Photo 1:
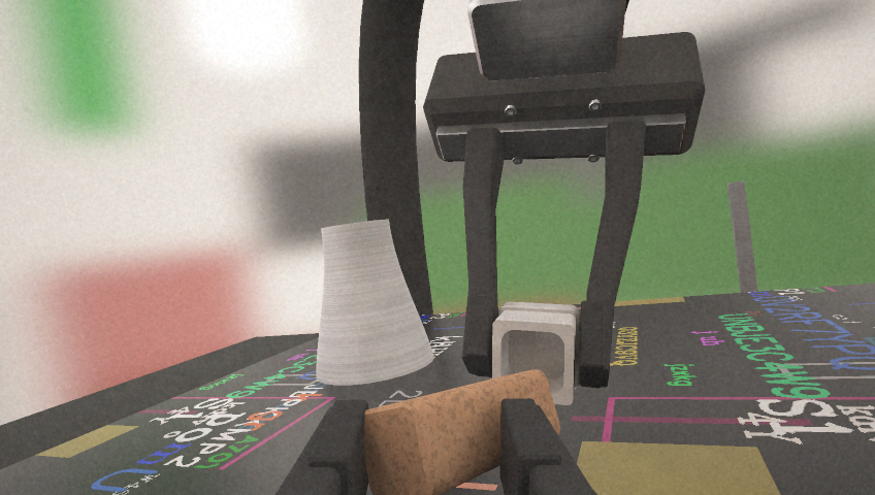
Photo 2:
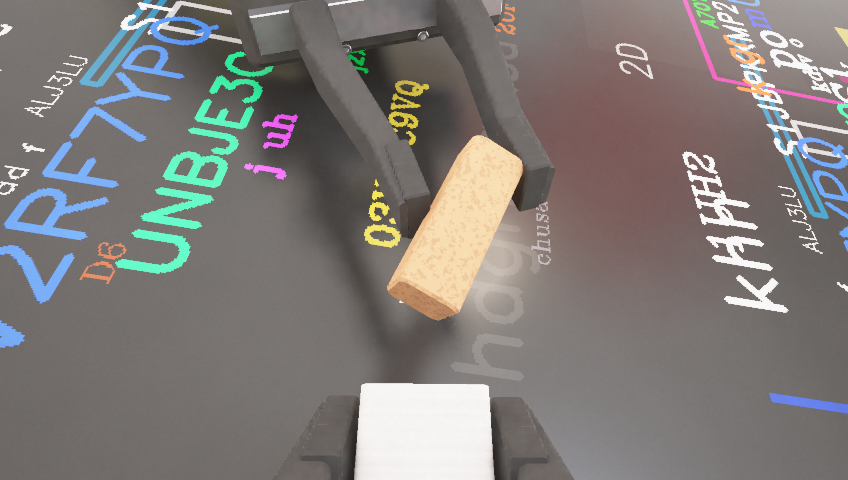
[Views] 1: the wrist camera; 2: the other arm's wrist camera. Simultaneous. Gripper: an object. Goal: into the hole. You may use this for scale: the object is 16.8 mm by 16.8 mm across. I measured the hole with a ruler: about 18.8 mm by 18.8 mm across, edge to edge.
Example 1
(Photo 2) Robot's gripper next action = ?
Tilt the object's tail end 25° left and 6° farther from the camera, pivoting on its tip. Twist it 21° clockwise, as seen from its tail end. Shift the object 1.3 mm right and 4.4 mm closer to the camera. Then guide it straight in.
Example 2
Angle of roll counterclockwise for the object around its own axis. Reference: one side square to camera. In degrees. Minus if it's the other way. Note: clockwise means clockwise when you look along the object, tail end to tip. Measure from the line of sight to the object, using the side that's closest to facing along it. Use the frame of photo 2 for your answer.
11
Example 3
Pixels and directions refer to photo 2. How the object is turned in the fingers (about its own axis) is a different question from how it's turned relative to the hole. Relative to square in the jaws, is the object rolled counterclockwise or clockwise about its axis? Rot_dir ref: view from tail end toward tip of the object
counterclockwise
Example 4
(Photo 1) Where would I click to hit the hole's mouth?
(532, 361)
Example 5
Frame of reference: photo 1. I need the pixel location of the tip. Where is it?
(526, 406)
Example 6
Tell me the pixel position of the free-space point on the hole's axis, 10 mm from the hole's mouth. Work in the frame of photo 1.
(528, 371)
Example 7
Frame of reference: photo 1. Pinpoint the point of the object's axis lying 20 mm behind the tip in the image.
(478, 423)
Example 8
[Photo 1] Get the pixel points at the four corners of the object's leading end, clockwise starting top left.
(495, 380), (543, 370), (561, 434), (509, 440)
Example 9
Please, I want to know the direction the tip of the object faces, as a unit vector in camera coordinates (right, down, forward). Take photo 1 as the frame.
[0.66, 0.06, 0.75]
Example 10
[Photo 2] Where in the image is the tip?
(420, 302)
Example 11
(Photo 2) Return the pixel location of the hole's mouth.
(424, 400)
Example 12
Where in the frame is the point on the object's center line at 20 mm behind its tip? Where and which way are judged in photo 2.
(453, 235)
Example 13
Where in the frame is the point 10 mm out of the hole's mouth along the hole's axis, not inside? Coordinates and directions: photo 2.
(425, 353)
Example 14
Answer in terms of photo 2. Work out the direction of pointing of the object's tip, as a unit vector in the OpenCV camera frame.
[-0.43, 0.81, -0.40]
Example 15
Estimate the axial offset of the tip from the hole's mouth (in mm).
24.4
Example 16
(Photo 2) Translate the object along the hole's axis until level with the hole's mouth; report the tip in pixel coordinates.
(418, 405)
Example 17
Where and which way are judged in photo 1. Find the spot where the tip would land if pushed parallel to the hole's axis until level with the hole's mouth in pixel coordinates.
(536, 376)
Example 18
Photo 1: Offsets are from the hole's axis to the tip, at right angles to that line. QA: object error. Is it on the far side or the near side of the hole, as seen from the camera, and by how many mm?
Far side, 3.8 mm
